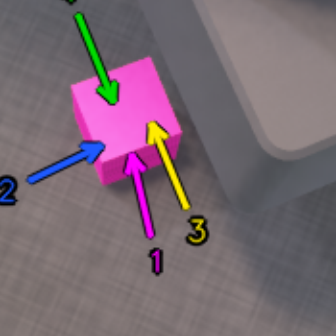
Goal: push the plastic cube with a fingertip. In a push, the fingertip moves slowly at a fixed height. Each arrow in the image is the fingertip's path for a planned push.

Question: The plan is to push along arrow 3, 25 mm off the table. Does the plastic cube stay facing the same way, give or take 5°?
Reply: No
